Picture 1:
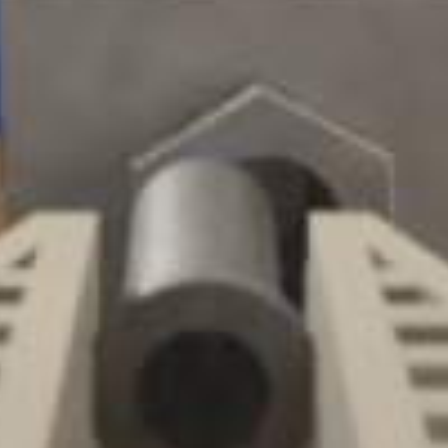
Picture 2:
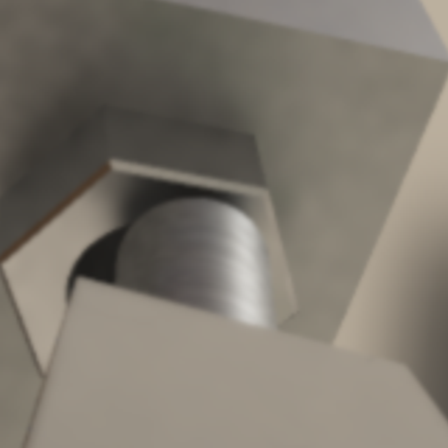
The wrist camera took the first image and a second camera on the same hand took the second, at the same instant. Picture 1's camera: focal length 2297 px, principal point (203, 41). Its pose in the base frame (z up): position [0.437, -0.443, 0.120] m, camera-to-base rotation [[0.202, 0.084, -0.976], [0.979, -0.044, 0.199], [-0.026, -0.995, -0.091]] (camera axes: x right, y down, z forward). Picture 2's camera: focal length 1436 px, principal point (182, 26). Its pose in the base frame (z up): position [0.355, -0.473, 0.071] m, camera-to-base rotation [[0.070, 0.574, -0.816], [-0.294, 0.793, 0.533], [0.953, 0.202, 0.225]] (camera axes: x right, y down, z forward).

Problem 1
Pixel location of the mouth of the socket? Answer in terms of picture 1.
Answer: (264, 236)
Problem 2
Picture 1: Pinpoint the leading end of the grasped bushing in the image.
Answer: (203, 227)
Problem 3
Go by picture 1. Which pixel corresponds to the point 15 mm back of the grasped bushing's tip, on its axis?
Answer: (203, 304)
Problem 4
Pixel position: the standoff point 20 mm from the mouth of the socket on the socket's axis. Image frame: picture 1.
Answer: (301, 296)
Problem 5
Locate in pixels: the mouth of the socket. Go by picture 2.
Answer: (151, 290)
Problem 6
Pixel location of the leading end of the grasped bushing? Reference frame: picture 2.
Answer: (193, 266)
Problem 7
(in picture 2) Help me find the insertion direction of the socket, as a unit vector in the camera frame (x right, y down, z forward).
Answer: [-0.11, -0.47, 0.87]
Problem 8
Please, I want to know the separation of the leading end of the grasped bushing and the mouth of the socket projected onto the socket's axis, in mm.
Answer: 3
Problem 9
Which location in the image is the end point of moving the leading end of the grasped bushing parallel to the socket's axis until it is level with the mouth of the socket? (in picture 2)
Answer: (188, 240)
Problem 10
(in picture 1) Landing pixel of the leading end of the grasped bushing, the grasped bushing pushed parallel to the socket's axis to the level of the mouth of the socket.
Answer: (199, 221)
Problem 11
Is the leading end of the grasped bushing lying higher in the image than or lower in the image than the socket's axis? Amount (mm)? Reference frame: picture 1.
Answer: 1 mm higher
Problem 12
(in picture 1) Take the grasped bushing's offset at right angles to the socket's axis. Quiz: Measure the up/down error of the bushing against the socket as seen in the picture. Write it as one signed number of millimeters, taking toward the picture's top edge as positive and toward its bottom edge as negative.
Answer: +1 mm
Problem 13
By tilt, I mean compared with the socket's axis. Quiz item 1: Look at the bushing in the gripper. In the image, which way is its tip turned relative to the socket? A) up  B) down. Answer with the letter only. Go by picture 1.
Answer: A
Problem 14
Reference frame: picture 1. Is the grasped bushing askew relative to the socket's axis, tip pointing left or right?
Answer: right
